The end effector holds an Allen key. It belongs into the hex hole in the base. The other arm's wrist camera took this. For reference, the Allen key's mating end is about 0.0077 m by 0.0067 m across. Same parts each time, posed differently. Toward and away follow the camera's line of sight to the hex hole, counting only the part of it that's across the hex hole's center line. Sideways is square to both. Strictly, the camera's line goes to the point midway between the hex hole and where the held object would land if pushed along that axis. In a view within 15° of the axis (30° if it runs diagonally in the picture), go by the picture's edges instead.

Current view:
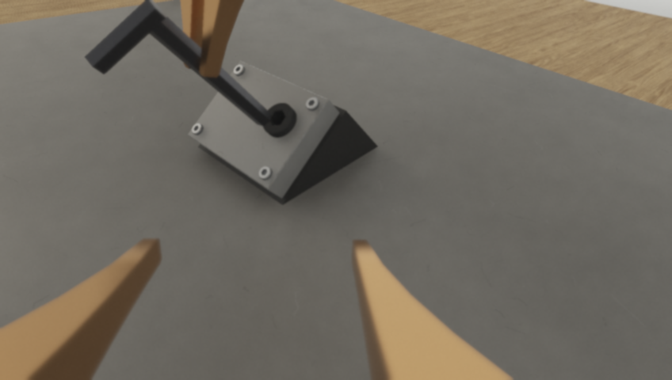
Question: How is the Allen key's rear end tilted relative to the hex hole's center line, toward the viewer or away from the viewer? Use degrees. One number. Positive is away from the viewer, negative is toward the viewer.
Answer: 0
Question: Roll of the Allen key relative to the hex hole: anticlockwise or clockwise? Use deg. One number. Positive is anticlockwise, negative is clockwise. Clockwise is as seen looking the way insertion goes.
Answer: -21
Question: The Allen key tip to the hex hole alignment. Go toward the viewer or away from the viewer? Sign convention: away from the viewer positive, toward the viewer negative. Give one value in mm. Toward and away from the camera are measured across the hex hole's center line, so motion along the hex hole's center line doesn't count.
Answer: 3.9
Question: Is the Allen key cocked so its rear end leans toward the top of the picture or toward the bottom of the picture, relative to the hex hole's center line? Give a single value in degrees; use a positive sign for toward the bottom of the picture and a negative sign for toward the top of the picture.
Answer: 0
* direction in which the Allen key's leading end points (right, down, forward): [0.40, 0.35, 0.85]

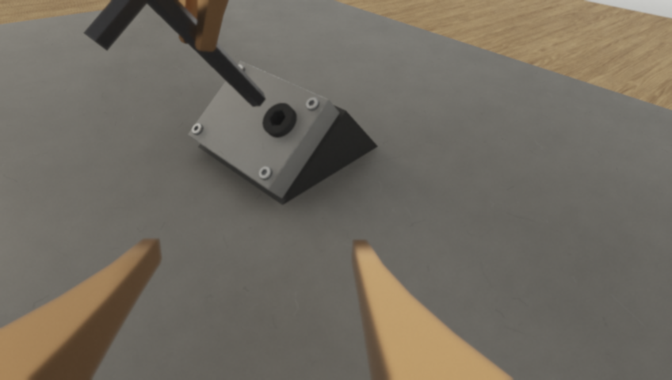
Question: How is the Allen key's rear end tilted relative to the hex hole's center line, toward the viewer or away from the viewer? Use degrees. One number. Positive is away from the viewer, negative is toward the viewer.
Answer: -3
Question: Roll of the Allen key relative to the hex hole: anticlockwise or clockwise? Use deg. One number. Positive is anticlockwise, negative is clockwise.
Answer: -3
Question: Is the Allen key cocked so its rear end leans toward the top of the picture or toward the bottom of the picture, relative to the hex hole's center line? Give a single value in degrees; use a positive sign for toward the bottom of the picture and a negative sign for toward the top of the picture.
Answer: -2
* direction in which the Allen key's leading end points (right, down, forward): [0.35, 0.35, 0.87]

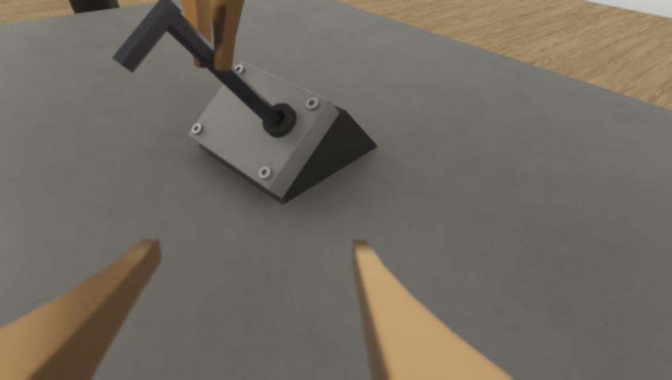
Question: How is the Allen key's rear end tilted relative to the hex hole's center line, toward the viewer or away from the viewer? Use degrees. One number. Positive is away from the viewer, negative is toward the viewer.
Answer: 6
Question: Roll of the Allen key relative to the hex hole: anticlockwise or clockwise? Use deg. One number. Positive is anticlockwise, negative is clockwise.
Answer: -1
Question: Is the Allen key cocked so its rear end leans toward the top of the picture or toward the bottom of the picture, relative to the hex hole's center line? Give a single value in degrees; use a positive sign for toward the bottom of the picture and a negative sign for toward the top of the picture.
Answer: -1
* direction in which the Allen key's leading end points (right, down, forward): [0.44, 0.42, 0.79]

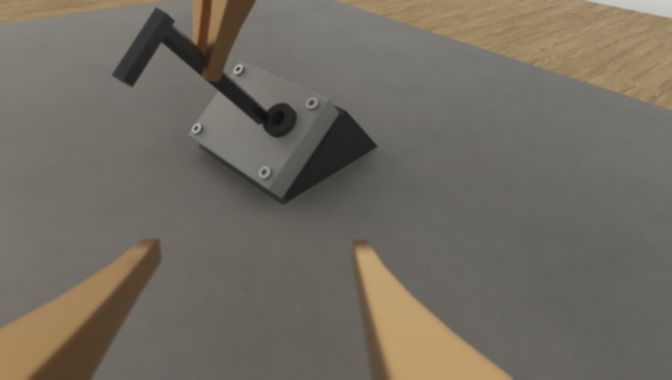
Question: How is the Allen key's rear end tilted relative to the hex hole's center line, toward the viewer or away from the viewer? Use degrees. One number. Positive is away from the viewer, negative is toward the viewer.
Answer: -1
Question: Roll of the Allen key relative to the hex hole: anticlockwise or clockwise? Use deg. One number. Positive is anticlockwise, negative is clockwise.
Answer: 6
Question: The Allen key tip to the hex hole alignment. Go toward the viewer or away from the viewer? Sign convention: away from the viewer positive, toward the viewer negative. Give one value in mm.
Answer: -5.8
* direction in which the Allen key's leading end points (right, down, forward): [0.38, 0.34, 0.86]

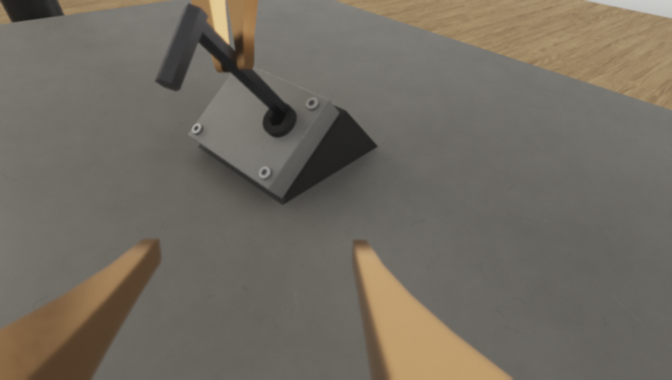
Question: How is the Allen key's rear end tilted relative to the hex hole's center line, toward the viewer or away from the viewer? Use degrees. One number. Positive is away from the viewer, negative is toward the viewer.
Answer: -8
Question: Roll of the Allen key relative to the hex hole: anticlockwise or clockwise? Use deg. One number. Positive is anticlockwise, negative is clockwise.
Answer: 18
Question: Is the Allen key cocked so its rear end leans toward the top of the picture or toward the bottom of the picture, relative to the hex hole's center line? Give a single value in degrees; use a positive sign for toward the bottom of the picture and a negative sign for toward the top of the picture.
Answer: 0
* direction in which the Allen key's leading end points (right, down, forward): [0.32, 0.27, 0.91]

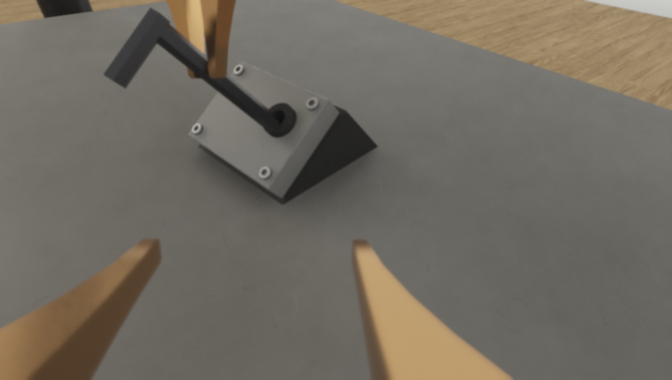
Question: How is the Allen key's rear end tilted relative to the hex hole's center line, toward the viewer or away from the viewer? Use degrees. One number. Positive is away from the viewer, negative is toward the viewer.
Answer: 7
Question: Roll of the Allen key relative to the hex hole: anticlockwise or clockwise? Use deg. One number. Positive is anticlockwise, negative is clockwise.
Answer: 2
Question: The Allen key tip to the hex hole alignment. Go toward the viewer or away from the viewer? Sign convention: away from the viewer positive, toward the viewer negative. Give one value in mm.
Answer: 3.6
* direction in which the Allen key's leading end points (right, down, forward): [0.49, 0.39, 0.78]

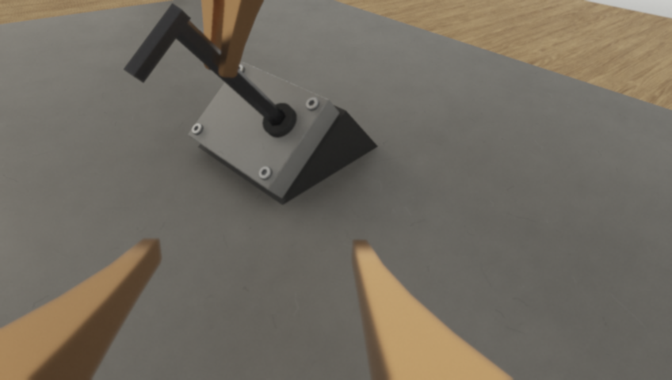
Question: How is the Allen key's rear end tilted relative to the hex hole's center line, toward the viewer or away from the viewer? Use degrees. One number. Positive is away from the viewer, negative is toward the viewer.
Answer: 0
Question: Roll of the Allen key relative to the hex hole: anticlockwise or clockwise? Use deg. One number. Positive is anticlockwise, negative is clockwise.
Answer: 0
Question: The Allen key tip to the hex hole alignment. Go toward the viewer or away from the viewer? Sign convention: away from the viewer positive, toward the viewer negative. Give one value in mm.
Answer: 0.0
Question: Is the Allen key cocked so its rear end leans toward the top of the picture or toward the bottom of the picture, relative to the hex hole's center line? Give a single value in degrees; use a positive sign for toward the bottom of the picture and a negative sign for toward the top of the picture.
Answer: 0
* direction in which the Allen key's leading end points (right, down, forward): [0.40, 0.35, 0.85]

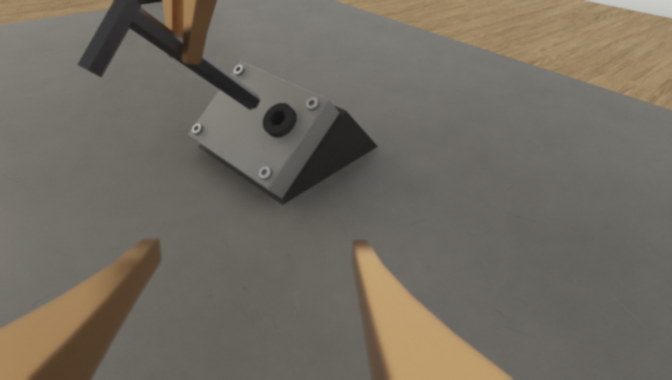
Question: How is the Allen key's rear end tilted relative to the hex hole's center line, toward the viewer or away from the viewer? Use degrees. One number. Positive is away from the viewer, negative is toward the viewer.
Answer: 1
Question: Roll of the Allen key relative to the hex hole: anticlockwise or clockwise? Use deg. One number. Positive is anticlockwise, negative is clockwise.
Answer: 3
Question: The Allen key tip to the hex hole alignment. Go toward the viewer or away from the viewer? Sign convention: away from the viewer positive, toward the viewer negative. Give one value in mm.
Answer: -6.4
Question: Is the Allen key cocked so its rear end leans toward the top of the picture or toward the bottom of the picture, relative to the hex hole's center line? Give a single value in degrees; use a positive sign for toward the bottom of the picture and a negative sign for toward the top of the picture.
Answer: 5
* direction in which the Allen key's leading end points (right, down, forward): [0.47, 0.29, 0.83]
